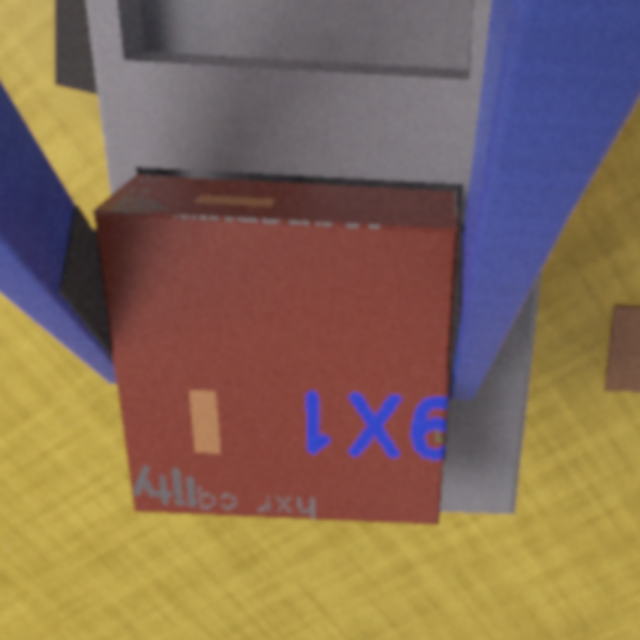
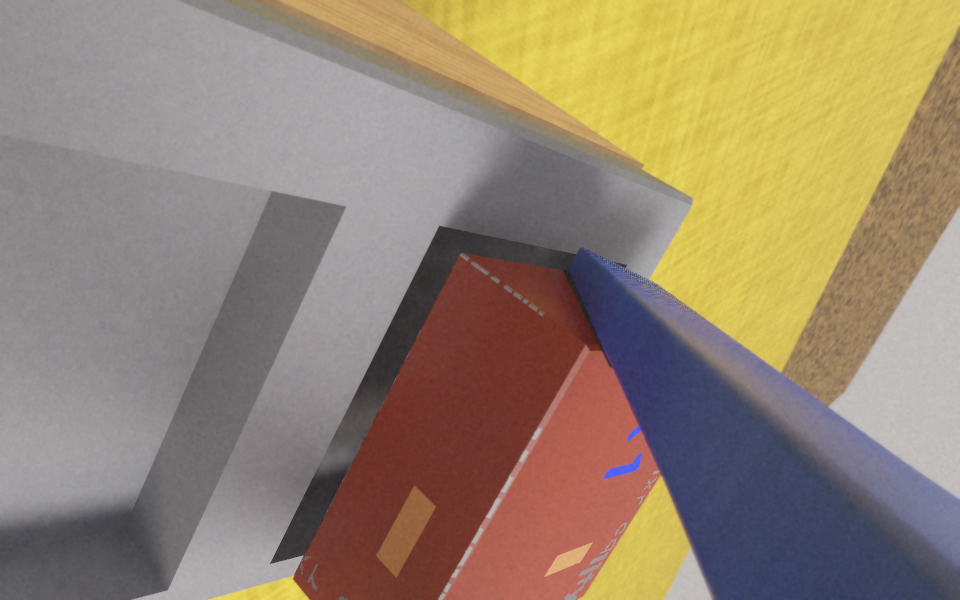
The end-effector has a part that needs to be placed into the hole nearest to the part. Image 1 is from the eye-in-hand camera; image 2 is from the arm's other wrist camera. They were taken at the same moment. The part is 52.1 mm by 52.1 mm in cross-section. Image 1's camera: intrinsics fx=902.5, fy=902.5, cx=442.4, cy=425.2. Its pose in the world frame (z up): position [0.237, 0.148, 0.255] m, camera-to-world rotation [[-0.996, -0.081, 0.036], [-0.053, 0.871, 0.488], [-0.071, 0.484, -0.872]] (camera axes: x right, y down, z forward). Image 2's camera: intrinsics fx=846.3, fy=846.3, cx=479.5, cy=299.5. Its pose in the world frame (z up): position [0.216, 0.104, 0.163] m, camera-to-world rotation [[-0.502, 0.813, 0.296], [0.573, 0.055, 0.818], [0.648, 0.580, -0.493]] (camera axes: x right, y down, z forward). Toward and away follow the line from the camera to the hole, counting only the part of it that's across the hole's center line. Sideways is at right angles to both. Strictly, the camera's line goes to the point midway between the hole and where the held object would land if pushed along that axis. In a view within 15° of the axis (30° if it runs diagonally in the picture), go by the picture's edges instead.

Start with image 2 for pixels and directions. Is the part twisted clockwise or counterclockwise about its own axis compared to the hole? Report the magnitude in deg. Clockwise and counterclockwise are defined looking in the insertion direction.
0 degrees
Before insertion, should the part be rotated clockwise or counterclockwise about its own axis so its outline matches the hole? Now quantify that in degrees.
0 degrees
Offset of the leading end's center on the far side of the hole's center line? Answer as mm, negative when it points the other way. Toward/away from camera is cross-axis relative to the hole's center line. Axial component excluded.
-1.0
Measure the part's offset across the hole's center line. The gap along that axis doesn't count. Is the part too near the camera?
Yes
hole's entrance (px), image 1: (303,326)
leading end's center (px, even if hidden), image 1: (300,329)
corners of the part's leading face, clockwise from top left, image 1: (139,177), (452,194), (437,458), (169,446)
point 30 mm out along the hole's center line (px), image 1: (278,403)
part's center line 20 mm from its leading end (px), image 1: (283,379)
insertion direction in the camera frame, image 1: [0.00, -0.49, 0.87]
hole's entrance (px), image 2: (468,397)
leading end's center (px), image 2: (482,412)
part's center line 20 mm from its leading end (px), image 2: (578,494)
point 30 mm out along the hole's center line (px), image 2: (612,520)
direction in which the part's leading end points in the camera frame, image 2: [-0.68, -0.52, 0.51]
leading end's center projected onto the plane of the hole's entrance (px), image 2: (464,397)
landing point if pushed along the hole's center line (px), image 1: (303,320)
